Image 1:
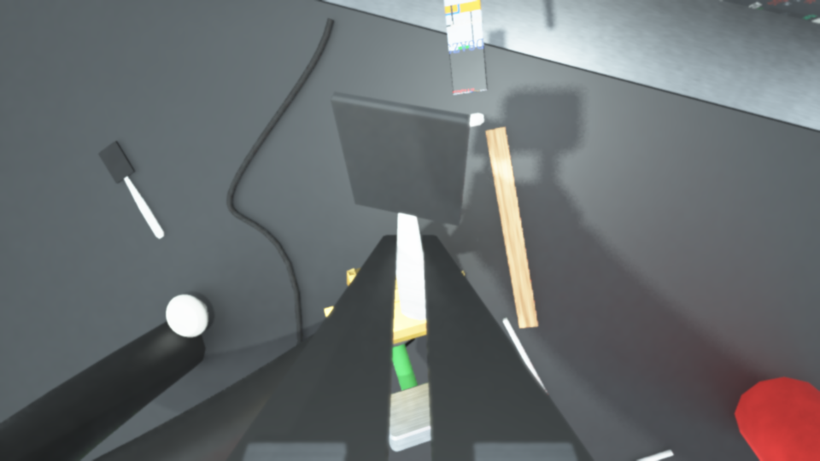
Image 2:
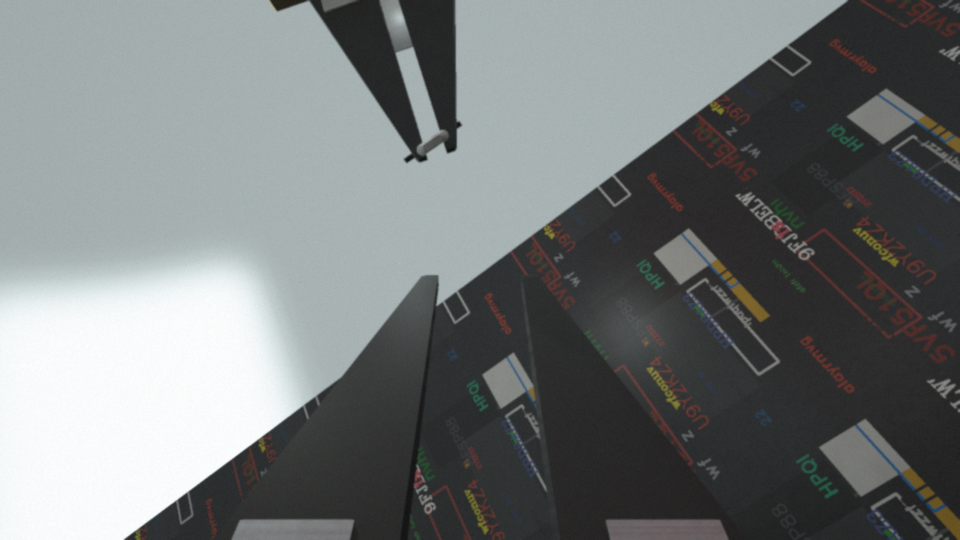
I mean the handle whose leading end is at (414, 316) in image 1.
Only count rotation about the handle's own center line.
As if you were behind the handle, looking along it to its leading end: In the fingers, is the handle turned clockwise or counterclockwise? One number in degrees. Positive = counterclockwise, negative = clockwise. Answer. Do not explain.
-16

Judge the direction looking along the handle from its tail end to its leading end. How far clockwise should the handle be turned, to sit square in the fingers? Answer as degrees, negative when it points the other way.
-16

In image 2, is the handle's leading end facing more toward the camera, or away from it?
toward

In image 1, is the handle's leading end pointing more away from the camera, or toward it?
away
